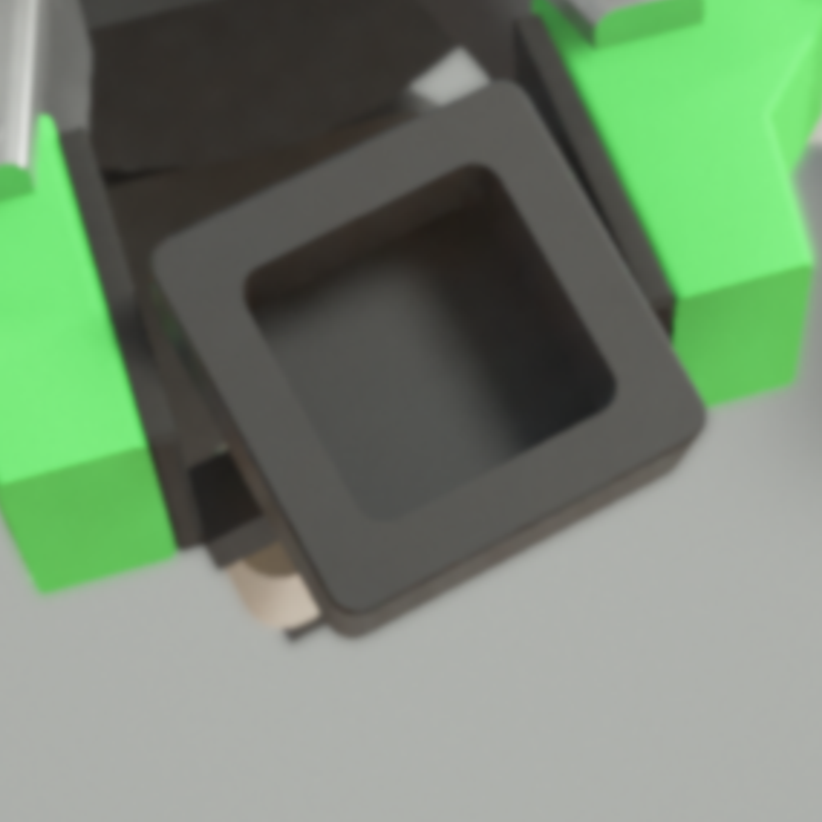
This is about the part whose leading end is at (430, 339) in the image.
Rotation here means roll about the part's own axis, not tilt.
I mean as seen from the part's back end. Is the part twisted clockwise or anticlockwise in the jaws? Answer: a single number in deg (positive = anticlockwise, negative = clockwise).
-11.9
